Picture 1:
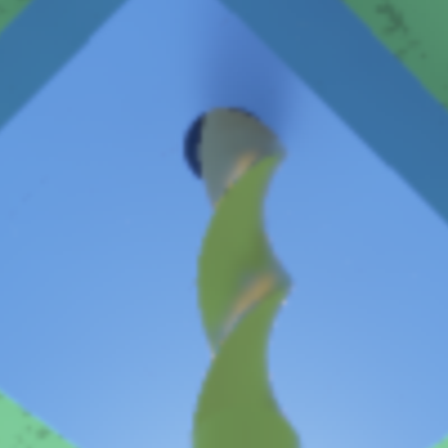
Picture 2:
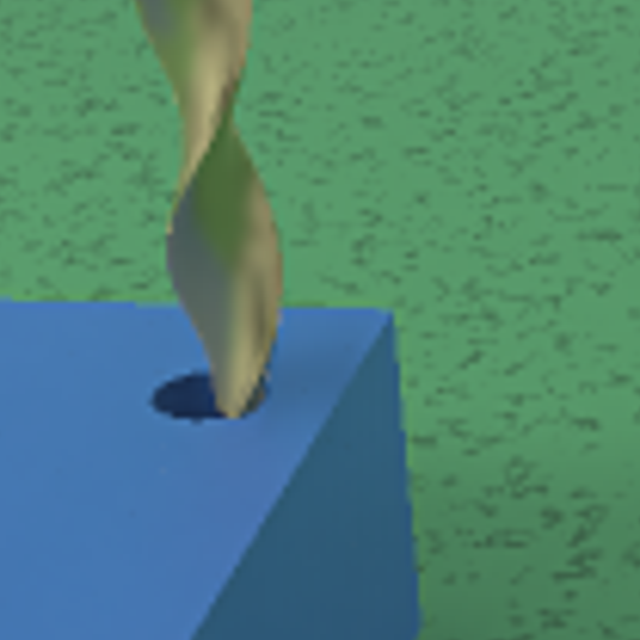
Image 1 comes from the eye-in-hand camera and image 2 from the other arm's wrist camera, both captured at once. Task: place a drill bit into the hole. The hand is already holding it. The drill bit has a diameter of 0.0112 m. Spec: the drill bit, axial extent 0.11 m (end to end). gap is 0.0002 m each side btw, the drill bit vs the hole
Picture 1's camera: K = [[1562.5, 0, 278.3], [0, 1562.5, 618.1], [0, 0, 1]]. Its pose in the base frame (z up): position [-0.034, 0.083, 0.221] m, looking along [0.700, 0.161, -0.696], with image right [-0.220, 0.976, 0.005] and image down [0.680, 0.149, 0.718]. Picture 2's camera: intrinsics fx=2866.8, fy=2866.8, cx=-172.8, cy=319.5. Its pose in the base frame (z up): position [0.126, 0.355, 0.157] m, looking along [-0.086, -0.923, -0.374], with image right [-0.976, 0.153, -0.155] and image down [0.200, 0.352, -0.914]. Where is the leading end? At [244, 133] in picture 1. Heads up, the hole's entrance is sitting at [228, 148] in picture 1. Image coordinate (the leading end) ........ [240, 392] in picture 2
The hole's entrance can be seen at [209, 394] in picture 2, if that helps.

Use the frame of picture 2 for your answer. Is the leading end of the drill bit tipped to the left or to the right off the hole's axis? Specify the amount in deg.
0 degrees
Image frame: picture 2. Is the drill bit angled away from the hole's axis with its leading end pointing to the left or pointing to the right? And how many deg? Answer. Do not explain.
0 degrees
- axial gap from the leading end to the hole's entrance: 0 mm
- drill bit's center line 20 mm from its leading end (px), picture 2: [217, 206]
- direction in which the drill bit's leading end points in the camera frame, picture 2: [0.16, 0.91, 0.39]
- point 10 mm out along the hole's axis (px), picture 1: [226, 189]
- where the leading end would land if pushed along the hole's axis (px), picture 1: [244, 132]
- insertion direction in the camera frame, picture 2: [0.15, 0.91, 0.37]
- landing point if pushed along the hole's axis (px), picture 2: [240, 395]
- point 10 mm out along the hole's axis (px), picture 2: [198, 302]
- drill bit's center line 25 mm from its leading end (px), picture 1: [245, 244]
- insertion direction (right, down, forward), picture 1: [-0.01, -0.72, 0.70]
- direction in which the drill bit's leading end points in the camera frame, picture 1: [-0.02, -0.73, 0.68]
